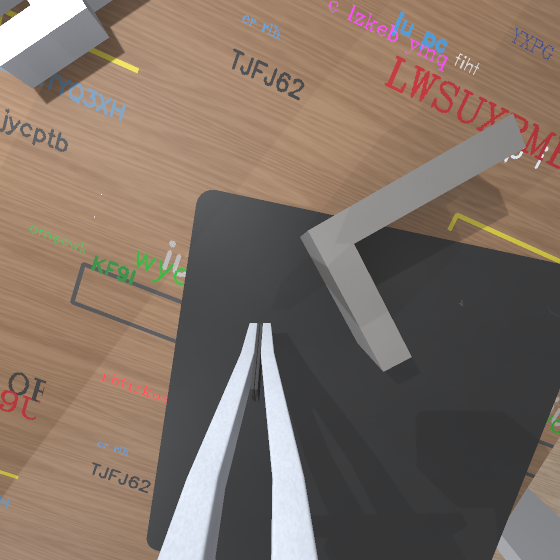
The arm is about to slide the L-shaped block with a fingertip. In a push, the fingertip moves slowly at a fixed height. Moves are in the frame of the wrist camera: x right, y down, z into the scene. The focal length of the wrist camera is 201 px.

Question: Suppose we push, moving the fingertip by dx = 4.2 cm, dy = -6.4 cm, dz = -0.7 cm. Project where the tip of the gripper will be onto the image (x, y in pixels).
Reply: (337, 213)

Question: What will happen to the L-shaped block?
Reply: It slides, and turns clockwise by about 20° (seen from above).
